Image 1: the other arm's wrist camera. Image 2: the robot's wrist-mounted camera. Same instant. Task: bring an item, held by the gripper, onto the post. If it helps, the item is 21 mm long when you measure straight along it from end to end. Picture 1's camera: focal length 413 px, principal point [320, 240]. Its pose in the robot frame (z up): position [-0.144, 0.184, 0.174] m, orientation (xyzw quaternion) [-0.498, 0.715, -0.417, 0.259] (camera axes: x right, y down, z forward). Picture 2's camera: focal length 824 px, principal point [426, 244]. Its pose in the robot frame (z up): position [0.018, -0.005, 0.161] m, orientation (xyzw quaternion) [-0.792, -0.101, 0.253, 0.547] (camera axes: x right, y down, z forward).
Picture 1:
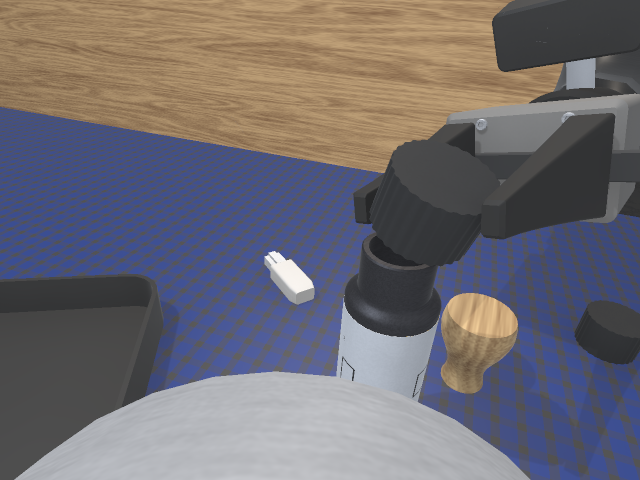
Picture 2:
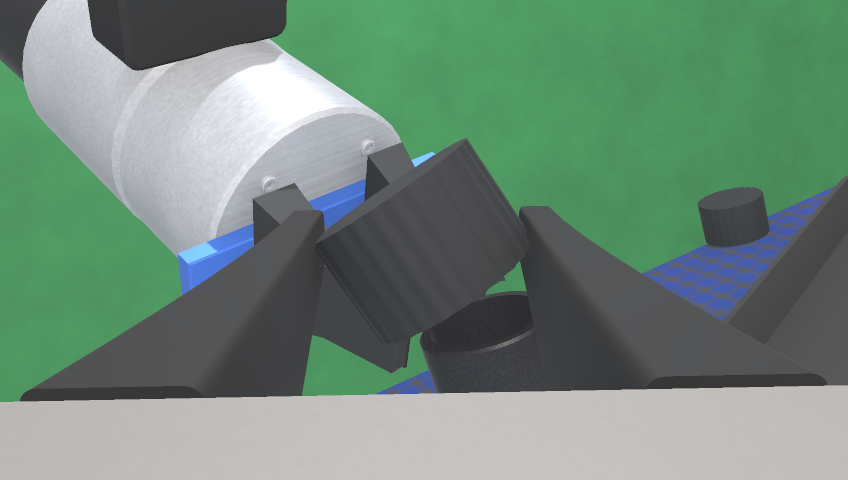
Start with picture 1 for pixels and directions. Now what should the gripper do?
Swing the item's top 13° to the left and 13° away from the viewer, pivoting on its lower end. Move the item 4 mm to the left and 1 mm toward the viewer. Then guide it straight on.
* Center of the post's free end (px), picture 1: [400, 248]
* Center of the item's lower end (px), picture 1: [419, 225]
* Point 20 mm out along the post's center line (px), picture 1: [410, 191]
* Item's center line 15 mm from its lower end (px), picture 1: [438, 189]
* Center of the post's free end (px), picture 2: [485, 319]
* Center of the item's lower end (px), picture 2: [455, 288]
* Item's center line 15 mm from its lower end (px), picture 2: [406, 217]
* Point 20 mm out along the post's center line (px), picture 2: [454, 217]
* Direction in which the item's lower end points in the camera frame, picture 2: [0.56, 0.82, 0.14]
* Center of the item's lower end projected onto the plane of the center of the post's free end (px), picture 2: [468, 331]
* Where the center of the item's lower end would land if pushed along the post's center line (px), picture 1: [414, 248]

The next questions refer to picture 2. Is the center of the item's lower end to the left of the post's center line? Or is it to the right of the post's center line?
Left

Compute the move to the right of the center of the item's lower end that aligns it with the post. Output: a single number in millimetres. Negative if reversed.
3
